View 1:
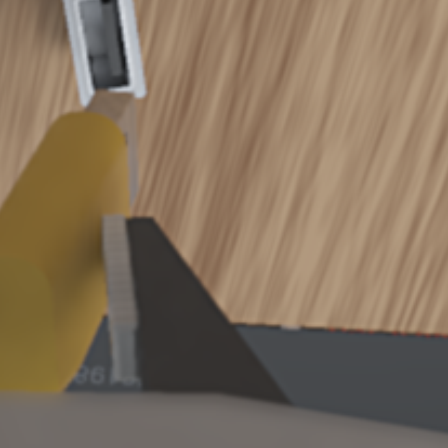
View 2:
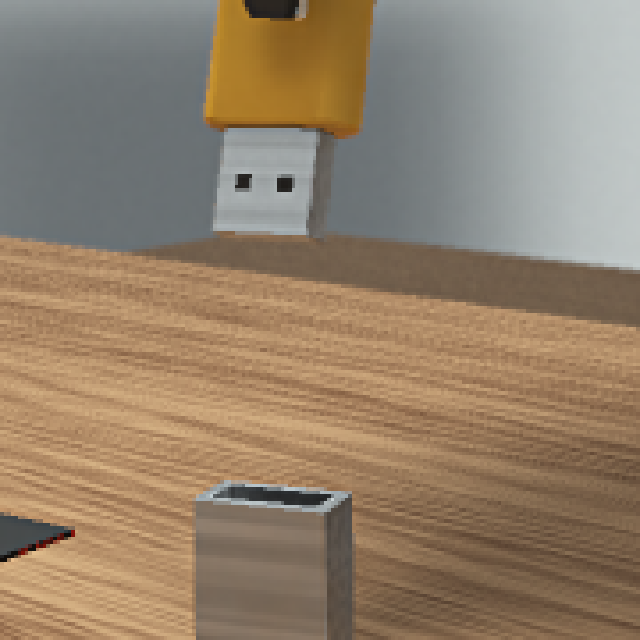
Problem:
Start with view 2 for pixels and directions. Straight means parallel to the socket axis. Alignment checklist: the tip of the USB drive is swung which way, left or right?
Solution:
left
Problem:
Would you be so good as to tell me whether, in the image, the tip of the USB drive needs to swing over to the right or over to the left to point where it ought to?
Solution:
It needs to swing 7.7° over to the right.
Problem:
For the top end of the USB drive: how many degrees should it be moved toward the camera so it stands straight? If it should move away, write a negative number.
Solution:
+14.7°
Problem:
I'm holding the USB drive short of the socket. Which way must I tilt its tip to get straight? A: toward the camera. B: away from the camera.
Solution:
B
